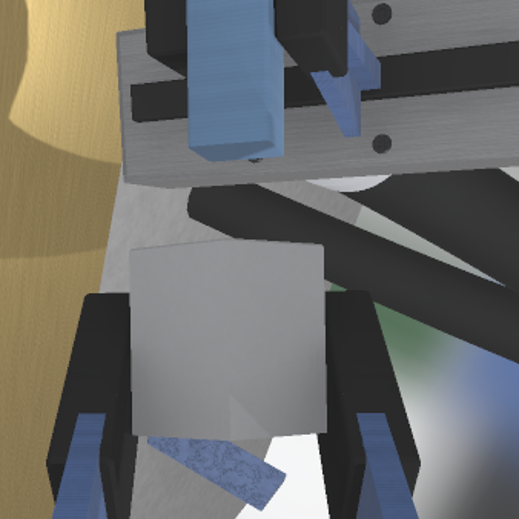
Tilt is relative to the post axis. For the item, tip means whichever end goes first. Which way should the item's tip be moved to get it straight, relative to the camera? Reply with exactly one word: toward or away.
toward

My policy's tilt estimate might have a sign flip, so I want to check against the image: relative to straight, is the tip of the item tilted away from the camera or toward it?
The tip is tilted away from the camera.

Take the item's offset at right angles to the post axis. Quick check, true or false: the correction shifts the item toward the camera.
False

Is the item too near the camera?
Yes

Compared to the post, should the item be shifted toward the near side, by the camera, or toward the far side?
Toward the far side, 11.2 mm.

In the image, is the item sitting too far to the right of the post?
No

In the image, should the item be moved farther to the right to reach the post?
Yes
